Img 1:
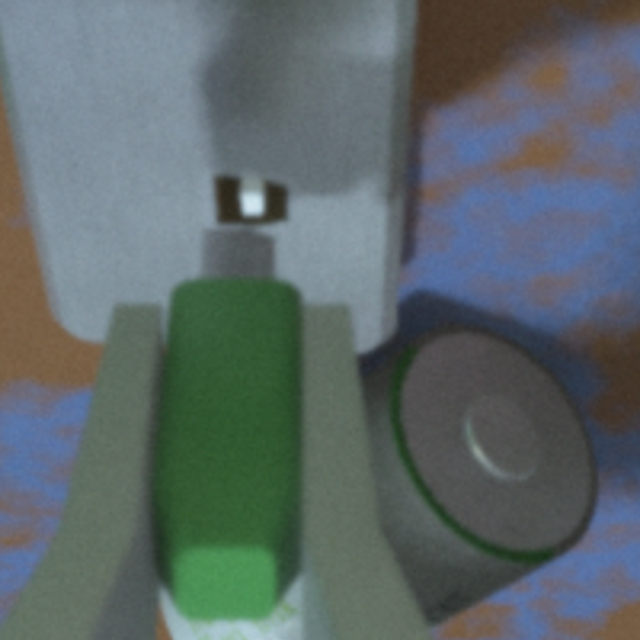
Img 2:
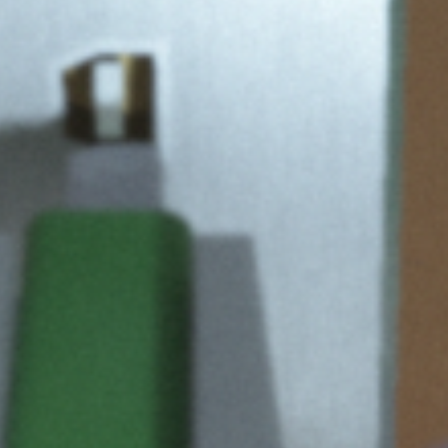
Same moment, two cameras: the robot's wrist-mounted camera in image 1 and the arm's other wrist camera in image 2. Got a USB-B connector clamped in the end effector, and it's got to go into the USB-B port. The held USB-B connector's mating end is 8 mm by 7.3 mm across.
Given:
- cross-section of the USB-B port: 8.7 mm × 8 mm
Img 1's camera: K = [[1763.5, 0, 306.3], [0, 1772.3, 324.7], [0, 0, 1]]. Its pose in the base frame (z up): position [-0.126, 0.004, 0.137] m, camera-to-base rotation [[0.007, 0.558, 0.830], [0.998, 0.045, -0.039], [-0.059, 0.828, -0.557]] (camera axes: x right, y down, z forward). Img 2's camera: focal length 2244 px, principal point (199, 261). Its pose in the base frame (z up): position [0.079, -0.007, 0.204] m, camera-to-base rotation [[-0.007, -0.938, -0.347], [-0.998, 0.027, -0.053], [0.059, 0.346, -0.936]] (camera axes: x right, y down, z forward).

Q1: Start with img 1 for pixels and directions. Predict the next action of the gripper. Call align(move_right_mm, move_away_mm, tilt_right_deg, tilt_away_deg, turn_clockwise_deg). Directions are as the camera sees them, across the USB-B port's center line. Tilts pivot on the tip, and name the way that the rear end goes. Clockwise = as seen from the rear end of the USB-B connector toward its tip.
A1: align(0.5, 3.7, -2, 18, 0)

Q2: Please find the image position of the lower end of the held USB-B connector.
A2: (240, 258)

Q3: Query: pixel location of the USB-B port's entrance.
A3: (251, 201)

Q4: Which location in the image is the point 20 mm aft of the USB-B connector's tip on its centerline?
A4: (234, 383)

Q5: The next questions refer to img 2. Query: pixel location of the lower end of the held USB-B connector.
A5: (115, 182)

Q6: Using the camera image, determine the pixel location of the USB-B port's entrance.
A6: (109, 102)

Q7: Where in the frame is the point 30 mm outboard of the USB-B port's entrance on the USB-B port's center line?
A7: (118, 218)

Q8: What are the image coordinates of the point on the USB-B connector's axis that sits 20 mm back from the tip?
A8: (107, 341)

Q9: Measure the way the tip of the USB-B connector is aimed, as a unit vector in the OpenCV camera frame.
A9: [0.00, -0.62, 0.79]

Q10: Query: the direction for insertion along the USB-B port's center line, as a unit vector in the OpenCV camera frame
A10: [-0.06, -0.35, 0.94]

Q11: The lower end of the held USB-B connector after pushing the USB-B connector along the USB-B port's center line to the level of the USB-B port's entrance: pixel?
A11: (112, 144)

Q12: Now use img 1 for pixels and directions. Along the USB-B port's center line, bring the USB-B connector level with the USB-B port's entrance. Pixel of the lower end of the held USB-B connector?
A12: (248, 179)
